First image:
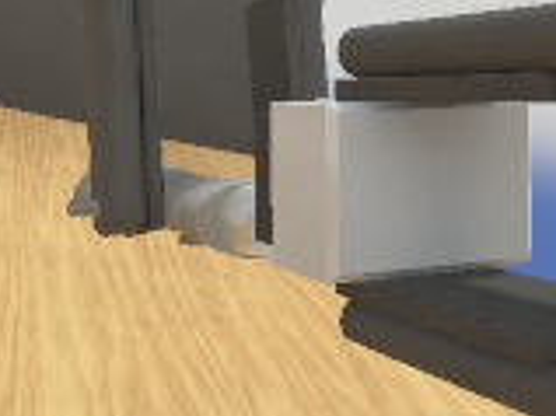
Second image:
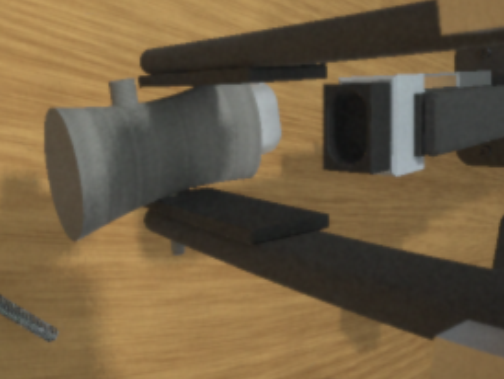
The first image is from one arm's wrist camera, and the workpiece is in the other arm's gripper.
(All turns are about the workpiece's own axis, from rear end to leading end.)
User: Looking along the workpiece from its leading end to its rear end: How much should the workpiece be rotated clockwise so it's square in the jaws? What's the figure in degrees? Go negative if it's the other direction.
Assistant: -1
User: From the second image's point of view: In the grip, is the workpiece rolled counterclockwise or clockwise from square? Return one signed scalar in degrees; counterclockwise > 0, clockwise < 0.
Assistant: 1
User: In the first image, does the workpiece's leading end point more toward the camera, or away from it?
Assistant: Toward
